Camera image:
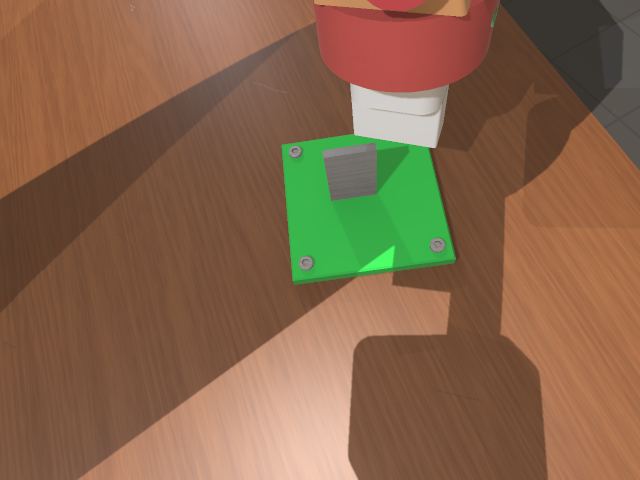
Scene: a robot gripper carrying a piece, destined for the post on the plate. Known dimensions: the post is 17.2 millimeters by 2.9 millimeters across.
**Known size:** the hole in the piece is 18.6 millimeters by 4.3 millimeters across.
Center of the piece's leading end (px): [398, 129]
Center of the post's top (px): [349, 150]
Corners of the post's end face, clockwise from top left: [322, 150], [375, 142], [376, 149], [323, 157]
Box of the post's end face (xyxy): [322, 142, 376, 157]
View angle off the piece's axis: 46.3°
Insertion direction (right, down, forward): [0.10, 0.39, 0.91]
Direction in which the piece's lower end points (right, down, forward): [0.11, 0.53, 0.84]
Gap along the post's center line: 4.2 mm
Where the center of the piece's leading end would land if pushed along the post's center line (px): [397, 137]
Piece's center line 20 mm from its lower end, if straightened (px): [402, 82]
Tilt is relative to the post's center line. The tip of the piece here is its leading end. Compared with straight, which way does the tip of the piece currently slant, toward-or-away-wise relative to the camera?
Toward the camera
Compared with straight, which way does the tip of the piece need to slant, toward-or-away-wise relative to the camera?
Away from the camera
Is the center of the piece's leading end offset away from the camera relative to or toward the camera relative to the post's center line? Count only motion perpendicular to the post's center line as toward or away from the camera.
Away
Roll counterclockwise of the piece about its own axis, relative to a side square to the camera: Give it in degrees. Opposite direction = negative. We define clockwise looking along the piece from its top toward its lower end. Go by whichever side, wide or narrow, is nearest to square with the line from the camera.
-12.7
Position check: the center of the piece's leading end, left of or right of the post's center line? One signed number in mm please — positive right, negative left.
15.3
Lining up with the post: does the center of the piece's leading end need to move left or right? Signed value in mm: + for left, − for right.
15.3
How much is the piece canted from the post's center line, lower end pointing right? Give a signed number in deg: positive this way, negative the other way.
1.1
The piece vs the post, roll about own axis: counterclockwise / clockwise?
Clockwise
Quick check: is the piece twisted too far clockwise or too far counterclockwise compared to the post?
clockwise
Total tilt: 9.0°
